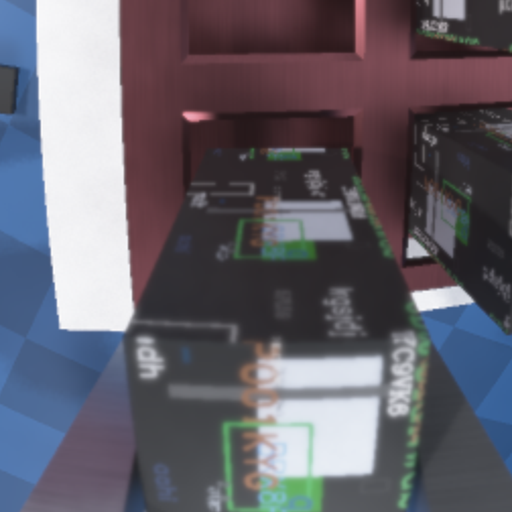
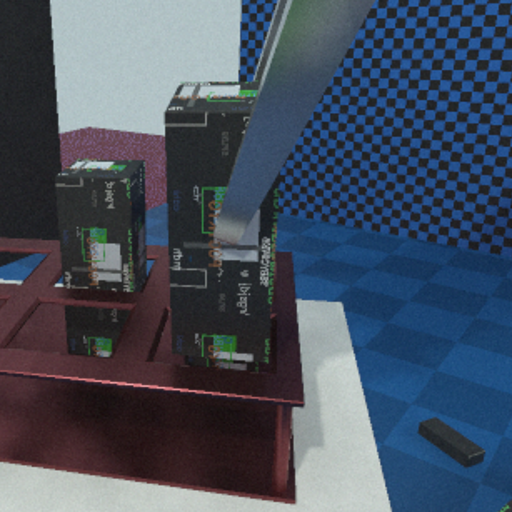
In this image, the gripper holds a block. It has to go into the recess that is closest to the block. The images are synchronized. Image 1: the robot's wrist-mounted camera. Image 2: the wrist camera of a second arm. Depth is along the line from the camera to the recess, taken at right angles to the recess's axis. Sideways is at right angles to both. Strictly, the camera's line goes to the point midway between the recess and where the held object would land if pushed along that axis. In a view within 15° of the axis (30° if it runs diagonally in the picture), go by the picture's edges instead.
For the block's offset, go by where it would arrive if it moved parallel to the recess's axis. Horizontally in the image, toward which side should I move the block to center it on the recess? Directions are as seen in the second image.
The left.
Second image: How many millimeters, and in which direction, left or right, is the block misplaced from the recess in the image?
2.8 mm, right
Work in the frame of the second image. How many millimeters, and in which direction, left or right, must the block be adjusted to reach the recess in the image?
2.8 mm, left
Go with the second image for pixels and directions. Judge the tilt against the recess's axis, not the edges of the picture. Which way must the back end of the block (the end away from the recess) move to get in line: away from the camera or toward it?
Away from the camera
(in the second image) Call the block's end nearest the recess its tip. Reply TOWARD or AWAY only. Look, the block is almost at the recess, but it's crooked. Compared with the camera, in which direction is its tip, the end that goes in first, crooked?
AWAY
